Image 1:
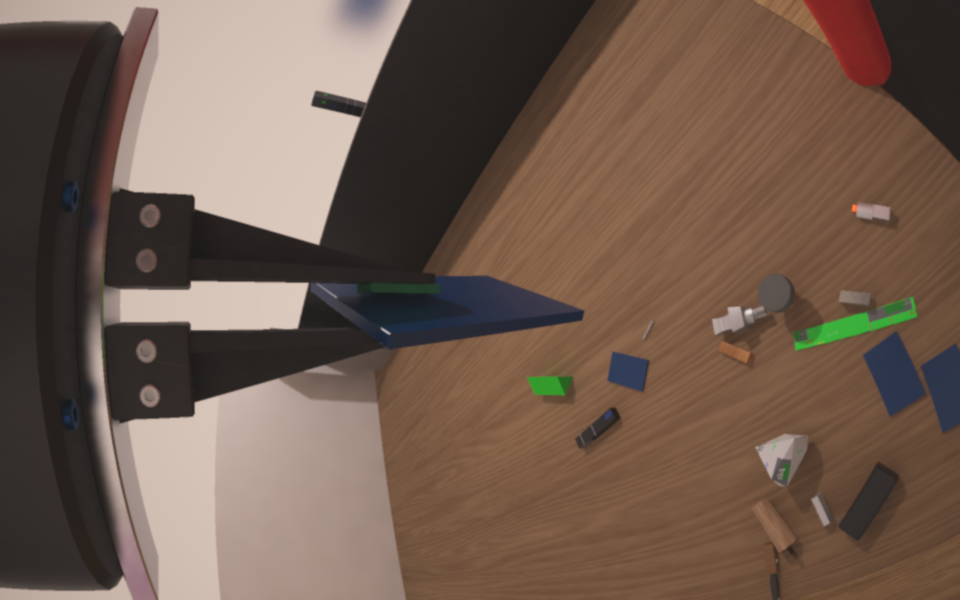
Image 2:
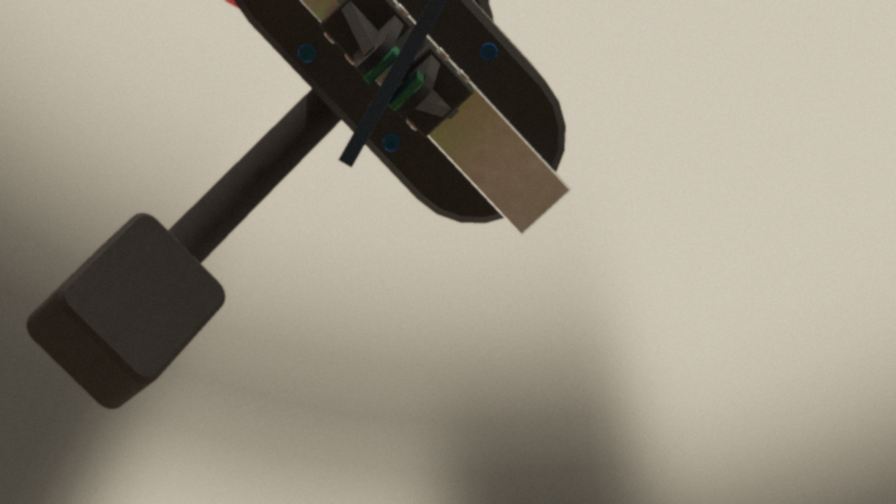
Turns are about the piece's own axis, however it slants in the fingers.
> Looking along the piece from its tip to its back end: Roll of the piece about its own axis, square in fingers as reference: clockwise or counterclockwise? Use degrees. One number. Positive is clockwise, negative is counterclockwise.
-16.8
